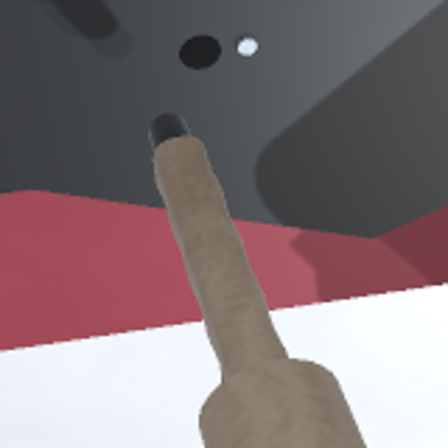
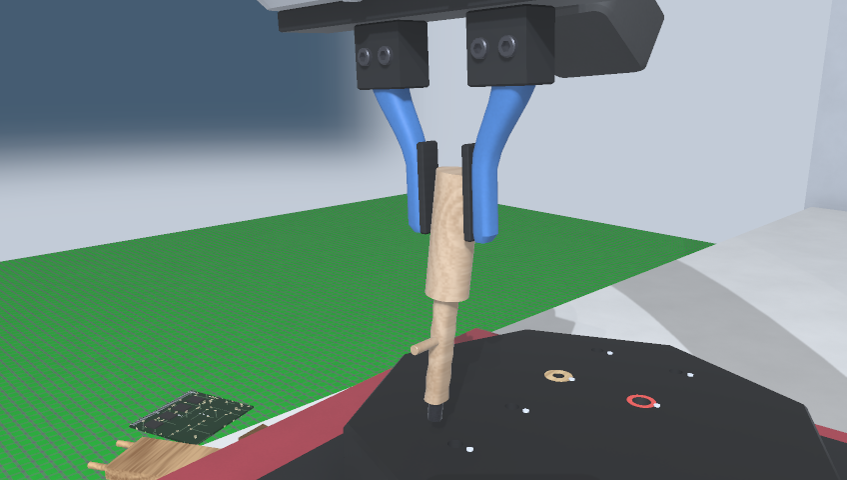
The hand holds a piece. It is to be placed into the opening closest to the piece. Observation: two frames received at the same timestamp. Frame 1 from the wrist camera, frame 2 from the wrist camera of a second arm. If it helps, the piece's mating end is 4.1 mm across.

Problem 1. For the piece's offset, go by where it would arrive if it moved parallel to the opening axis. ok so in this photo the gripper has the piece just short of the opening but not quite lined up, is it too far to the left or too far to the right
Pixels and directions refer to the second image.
too far to the left
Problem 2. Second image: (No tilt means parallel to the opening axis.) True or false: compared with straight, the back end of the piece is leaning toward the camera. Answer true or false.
true
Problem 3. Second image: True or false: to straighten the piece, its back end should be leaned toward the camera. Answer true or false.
false
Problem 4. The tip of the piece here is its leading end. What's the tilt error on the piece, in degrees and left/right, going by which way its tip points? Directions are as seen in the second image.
4.5° left
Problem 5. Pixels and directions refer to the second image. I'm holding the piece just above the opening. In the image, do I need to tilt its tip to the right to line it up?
Yes
